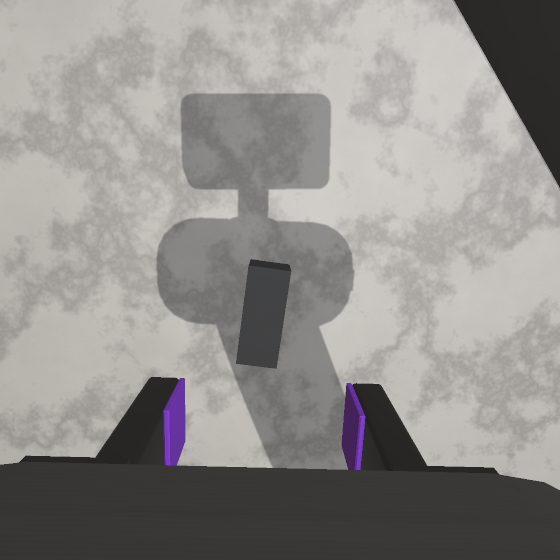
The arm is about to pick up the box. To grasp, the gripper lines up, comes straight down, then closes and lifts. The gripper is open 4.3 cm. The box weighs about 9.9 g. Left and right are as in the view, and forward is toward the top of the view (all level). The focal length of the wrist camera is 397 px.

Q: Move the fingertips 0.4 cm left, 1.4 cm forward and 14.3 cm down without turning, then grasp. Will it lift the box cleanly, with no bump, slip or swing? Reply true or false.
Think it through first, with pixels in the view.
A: Open fingertips: (228, 267) and (298, 270)
Their height above the table: 1.6 cm
Way in: clear.
The fingers overlap it by 0.8 cm from their tips.
Width at the pads: 2.5 cm
Once gripped, the pads press on it head-on.
Weight: about 9.9 g
Center of mass: (263, 312), 2.8 cm horizontally from the middle of where it's gripped
The pads can hold that.
Answer: true
